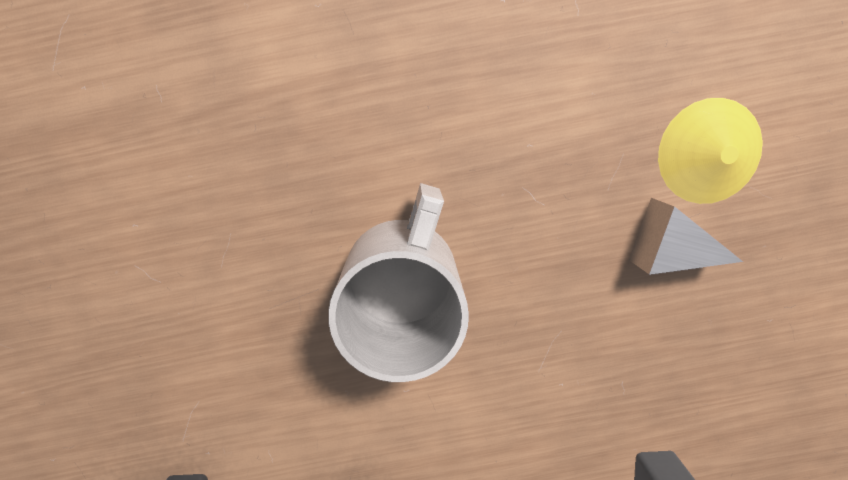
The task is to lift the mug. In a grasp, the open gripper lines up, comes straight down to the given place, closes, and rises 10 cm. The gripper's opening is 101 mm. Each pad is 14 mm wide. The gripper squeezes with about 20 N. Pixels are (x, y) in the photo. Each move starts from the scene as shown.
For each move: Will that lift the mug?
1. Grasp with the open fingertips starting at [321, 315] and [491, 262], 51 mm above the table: Yes
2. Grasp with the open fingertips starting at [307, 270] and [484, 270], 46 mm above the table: Yes
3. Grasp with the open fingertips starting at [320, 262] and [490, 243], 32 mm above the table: Yes
